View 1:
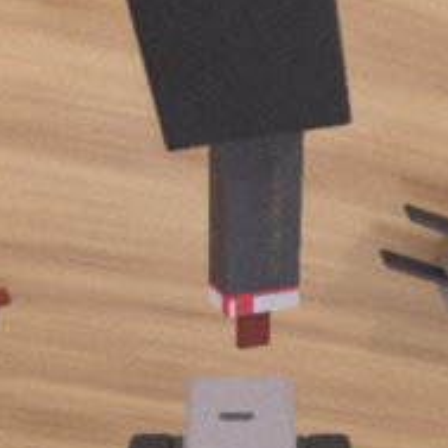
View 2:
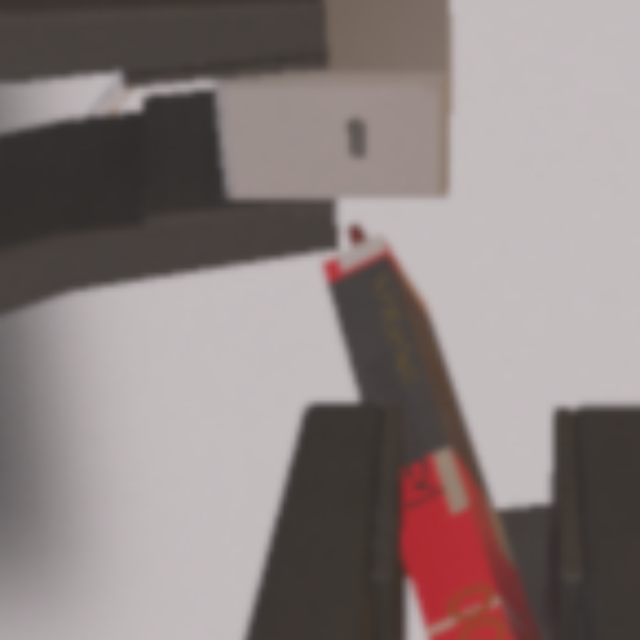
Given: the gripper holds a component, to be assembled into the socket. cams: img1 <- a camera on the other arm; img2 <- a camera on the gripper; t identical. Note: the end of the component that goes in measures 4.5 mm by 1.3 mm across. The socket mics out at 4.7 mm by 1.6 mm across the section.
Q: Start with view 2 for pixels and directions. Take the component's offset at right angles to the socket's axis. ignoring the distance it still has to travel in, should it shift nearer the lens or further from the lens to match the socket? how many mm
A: nearer the lens, 2.0 mm

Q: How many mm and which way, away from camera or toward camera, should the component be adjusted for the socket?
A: 2.0 mm toward the camera.

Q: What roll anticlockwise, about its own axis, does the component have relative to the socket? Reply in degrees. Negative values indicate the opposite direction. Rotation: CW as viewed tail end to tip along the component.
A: 23

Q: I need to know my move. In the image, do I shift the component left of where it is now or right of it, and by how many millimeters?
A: Left of it, 1.2 mm

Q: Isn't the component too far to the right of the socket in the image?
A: Yes

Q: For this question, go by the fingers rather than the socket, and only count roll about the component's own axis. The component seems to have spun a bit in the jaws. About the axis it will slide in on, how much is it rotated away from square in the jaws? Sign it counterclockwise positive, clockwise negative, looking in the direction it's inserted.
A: 23°

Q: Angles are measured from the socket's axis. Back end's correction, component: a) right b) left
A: b

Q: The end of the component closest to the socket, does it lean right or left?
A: It leans left.
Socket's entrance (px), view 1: (235, 416)
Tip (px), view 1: (253, 345)
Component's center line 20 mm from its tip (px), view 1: (255, 189)
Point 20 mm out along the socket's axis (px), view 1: (235, 293)
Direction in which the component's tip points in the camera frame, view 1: [-0.01, 0.86, 0.51]
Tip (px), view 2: (361, 239)
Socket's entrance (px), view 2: (356, 138)
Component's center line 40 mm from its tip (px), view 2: (475, 606)
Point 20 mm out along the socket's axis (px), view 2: (342, 289)
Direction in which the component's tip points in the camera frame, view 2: [-0.26, -0.68, 0.68]
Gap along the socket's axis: 11.3 mm
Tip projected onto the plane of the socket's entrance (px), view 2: (368, 157)
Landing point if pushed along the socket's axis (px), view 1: (252, 411)
